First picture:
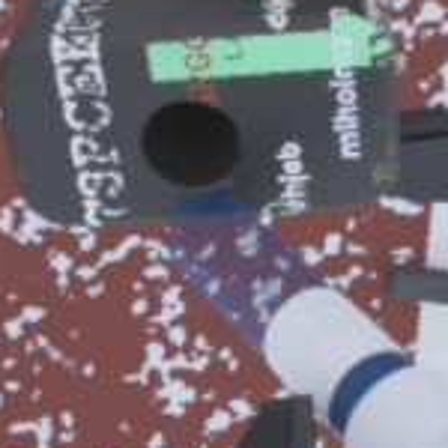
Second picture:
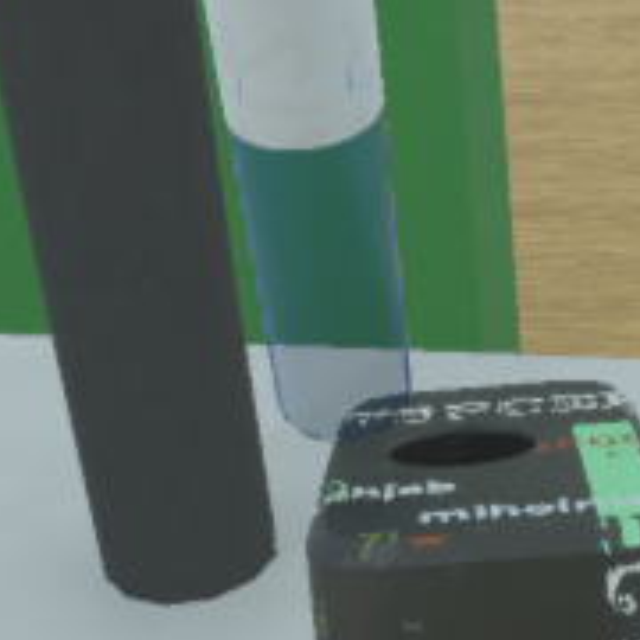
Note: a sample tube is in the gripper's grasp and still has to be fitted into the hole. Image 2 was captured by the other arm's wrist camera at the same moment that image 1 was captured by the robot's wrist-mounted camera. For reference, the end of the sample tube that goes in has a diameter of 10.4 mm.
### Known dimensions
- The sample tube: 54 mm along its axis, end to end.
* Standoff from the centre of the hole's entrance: 4.4 mm

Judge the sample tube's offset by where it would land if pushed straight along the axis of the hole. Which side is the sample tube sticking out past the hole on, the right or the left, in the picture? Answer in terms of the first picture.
right

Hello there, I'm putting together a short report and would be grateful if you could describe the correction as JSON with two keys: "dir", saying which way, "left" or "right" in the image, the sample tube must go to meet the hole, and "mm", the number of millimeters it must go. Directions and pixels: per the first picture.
{"dir": "left", "mm": 2.9}
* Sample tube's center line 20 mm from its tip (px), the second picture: [315, 185]
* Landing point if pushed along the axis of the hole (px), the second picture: [351, 456]

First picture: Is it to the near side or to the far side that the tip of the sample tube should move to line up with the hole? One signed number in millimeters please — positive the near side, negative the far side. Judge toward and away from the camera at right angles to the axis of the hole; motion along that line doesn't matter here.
8.1

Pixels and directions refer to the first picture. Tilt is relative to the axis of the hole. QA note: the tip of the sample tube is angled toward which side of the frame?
Left
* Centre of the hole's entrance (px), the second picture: [461, 445]

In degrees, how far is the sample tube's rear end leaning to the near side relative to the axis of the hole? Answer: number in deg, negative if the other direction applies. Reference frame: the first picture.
9

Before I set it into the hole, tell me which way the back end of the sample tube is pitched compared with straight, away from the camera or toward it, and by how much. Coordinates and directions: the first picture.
Toward the camera by 9°
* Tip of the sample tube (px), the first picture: [202, 228]
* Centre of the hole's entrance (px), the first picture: [191, 147]
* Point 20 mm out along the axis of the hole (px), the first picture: [174, 237]
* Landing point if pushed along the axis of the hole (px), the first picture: [205, 208]
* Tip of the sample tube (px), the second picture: [345, 400]

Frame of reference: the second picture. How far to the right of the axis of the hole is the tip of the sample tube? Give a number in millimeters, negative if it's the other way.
-8.6

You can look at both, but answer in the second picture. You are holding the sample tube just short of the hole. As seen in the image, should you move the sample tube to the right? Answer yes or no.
Yes
